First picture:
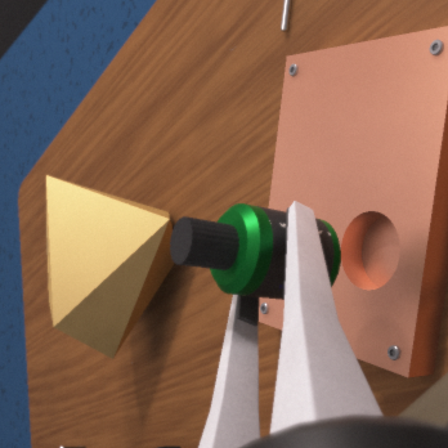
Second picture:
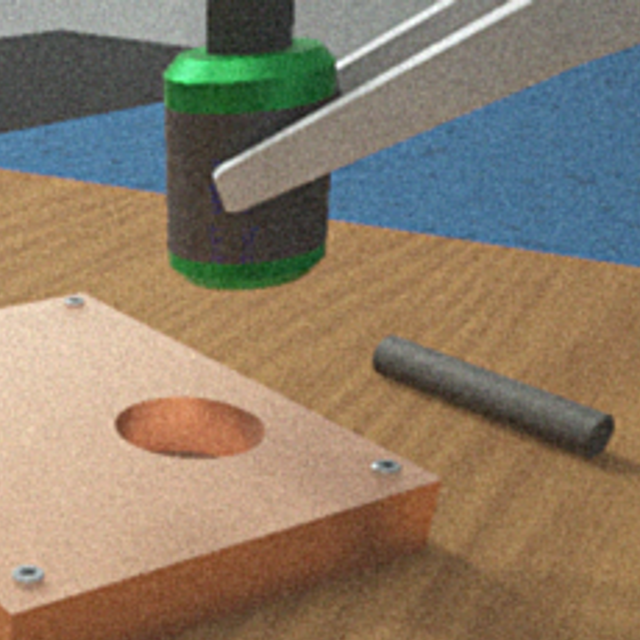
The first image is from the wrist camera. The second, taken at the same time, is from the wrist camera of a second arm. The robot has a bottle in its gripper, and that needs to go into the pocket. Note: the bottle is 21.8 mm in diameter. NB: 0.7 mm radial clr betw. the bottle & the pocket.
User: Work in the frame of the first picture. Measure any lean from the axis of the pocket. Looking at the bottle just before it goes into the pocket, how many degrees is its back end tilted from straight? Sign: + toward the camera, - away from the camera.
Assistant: -4°
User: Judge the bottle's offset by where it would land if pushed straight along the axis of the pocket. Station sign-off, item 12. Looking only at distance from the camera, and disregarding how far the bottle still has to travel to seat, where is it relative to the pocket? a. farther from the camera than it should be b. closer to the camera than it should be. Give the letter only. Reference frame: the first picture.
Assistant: b
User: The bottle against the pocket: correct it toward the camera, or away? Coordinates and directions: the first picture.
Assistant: away
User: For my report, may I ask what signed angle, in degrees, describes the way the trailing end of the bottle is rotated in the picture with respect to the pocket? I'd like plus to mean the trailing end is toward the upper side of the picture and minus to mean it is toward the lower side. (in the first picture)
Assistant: +4°
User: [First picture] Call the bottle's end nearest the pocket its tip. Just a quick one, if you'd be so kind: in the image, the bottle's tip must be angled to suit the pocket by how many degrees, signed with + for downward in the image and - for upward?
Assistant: -4°
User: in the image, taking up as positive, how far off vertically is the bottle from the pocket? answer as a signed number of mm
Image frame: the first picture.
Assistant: -4 mm
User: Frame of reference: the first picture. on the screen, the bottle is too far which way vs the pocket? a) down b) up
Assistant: a
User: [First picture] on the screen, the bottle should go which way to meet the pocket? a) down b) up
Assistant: b
